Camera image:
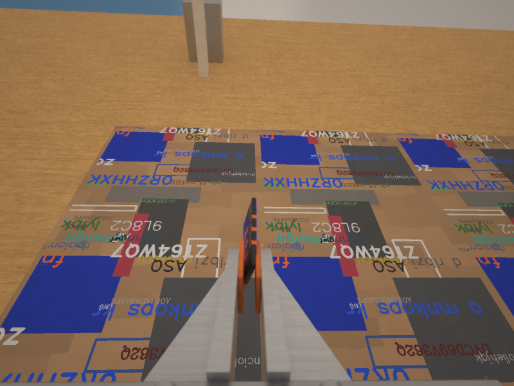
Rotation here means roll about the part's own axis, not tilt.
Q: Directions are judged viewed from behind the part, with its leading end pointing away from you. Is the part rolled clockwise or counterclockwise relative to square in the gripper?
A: clockwise
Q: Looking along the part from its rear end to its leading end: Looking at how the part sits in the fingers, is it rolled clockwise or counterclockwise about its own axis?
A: clockwise
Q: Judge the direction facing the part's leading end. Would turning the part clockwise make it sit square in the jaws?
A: yes
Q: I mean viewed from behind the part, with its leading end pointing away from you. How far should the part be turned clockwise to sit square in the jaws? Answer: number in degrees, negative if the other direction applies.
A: -10
